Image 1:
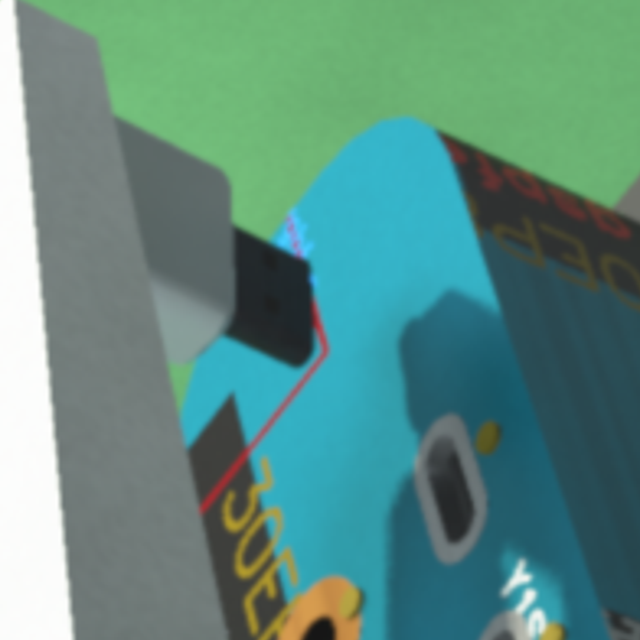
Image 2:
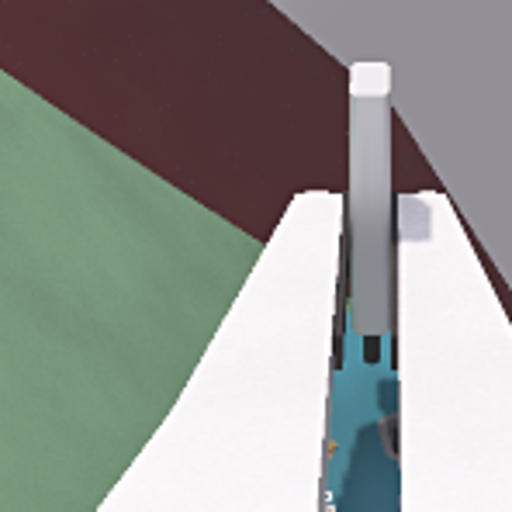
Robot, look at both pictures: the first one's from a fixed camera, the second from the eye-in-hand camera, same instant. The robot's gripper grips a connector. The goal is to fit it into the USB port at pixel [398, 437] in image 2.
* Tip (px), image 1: (304, 315)
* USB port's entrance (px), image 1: (450, 488)
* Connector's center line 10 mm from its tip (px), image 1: (164, 249)
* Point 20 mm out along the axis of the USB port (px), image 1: (158, 375)
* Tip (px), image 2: (372, 350)
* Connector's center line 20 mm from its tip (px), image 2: (371, 240)
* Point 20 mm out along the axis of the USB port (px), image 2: (394, 332)
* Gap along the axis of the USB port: 7 mm
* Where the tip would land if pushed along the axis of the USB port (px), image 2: (373, 382)
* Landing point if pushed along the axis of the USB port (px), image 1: (392, 352)
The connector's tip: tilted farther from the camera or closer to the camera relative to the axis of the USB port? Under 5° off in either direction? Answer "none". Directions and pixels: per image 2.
none
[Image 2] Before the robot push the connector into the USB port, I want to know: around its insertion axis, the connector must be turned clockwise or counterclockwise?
Counterclockwise
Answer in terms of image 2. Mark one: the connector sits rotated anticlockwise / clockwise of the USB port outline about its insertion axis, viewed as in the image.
clockwise
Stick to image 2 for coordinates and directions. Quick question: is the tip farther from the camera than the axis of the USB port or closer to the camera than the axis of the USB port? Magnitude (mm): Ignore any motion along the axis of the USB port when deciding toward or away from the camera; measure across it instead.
14 mm farther
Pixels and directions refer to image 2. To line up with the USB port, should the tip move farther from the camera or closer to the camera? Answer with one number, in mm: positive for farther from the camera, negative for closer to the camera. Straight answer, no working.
-14
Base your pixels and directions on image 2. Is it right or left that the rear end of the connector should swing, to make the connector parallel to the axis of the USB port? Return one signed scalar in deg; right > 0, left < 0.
-2
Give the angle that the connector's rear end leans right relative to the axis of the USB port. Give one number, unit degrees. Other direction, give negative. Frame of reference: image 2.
2
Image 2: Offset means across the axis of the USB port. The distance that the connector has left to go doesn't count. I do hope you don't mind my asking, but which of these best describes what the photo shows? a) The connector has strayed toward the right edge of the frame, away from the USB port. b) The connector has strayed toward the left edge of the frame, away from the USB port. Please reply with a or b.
b
